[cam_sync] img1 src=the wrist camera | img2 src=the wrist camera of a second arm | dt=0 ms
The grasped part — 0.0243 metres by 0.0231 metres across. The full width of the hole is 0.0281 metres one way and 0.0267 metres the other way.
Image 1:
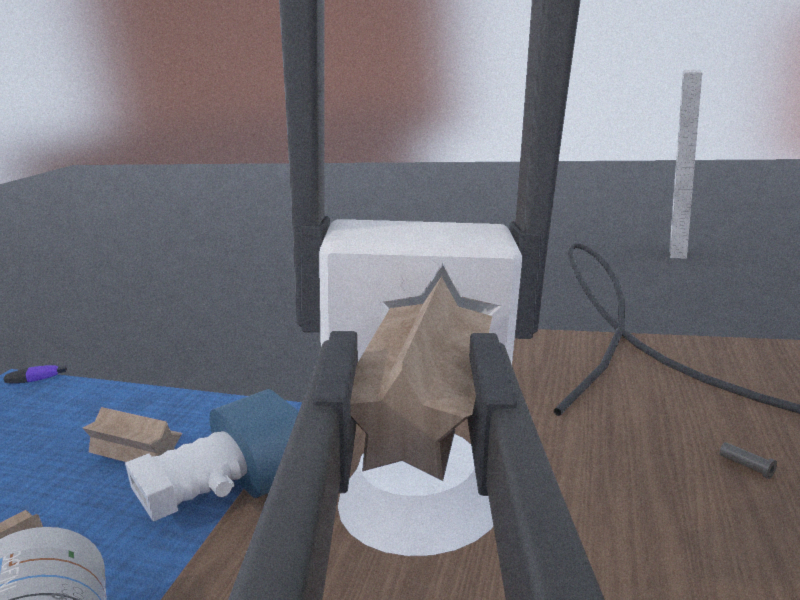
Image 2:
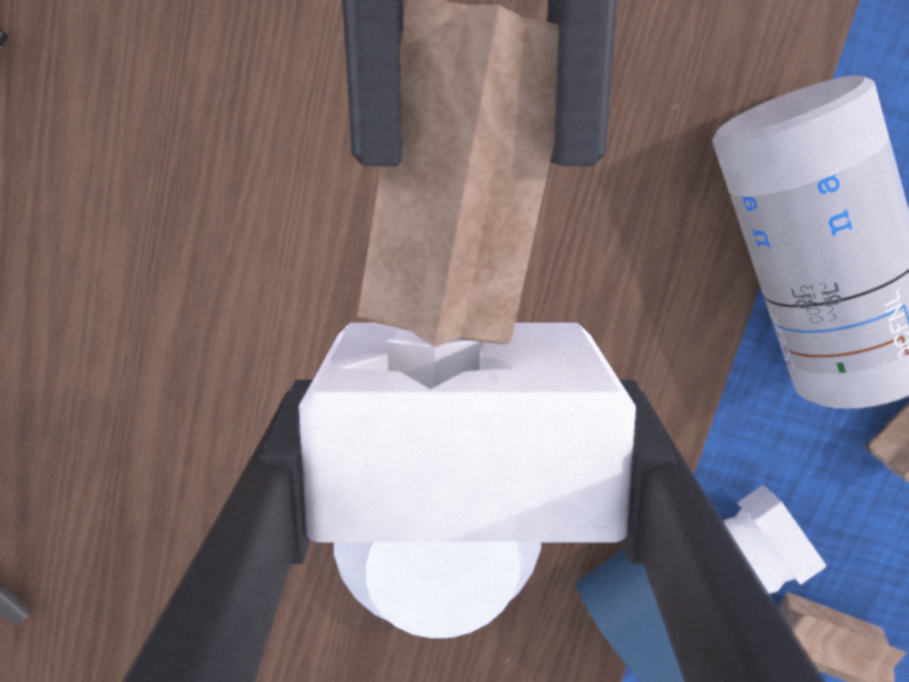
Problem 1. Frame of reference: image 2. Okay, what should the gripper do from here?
Tilt the grasped part's back end 11° to the left, pivoting on its leading end. Shift the grasped part 1 mm away from the viewer. Then slide it straight in.
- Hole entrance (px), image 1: (440, 322)
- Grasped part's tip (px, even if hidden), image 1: (440, 326)
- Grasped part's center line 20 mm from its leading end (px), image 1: (426, 362)
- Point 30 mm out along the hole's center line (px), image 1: (446, 379)
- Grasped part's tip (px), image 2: (433, 326)
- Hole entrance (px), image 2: (433, 358)
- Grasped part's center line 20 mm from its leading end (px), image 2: (457, 203)
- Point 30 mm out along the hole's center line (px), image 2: (431, 172)
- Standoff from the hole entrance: 6 mm
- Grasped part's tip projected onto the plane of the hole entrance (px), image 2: (434, 361)
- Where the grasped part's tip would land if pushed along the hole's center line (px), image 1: (439, 317)
